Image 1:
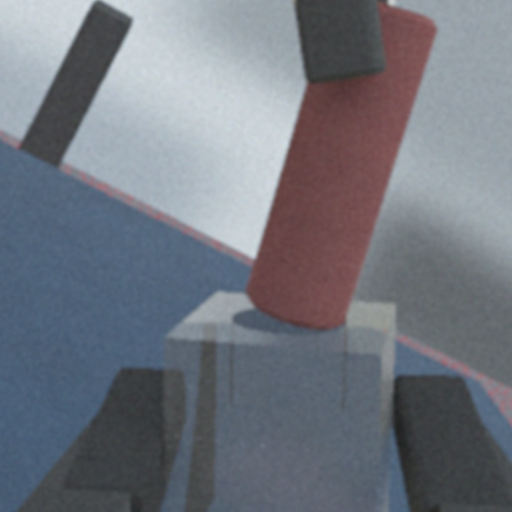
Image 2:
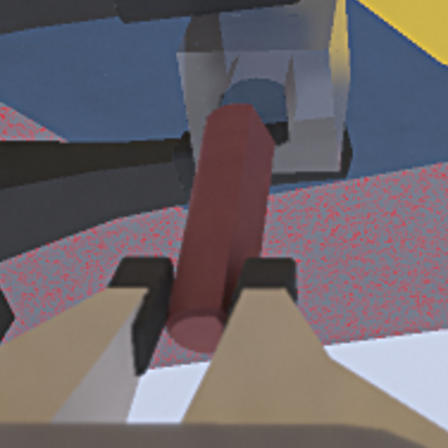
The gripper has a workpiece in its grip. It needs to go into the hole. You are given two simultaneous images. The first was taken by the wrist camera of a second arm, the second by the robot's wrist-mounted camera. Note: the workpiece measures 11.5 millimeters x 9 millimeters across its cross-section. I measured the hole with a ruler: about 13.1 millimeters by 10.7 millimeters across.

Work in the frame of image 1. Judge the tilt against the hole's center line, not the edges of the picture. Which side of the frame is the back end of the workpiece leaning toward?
Right
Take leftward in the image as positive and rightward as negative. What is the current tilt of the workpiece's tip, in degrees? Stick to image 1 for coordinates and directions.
15°
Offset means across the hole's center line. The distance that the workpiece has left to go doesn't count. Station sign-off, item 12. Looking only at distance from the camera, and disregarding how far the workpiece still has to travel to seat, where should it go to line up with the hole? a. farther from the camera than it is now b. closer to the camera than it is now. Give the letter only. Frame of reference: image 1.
a
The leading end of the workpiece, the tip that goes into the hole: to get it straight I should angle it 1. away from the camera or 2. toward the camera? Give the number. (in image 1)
2
